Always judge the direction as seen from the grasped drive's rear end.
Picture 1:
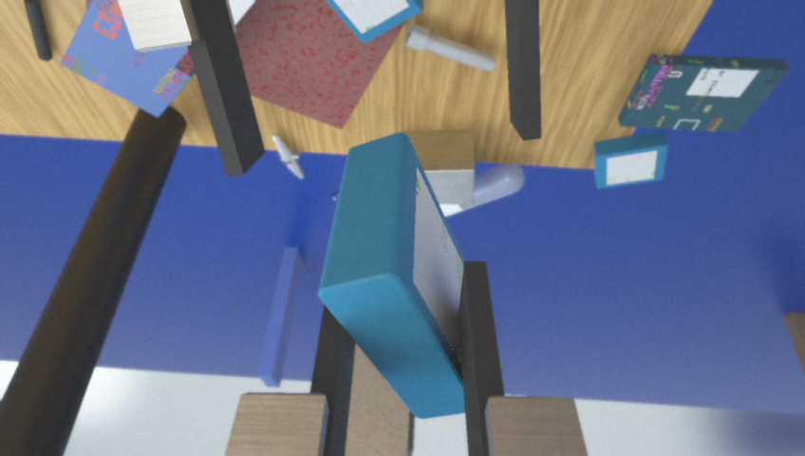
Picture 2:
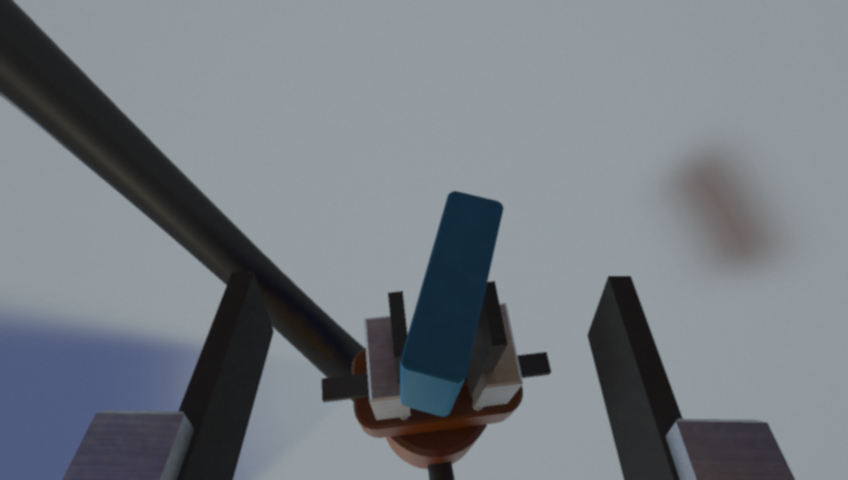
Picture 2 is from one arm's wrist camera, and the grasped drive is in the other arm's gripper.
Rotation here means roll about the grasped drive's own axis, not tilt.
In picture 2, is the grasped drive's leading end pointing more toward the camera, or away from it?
Toward
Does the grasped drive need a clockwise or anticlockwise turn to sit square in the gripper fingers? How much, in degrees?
22° clockwise
